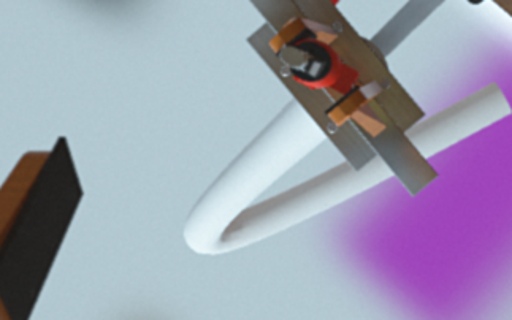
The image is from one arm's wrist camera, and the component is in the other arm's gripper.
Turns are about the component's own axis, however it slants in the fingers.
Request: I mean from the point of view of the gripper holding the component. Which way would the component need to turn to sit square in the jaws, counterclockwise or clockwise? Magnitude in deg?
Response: 21 degrees counterclockwise

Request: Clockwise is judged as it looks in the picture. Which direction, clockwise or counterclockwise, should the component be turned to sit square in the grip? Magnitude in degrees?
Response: 21 degrees clockwise

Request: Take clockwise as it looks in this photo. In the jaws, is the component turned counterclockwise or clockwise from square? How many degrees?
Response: 21 degrees counterclockwise

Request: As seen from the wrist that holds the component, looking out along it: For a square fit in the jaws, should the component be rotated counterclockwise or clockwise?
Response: counterclockwise
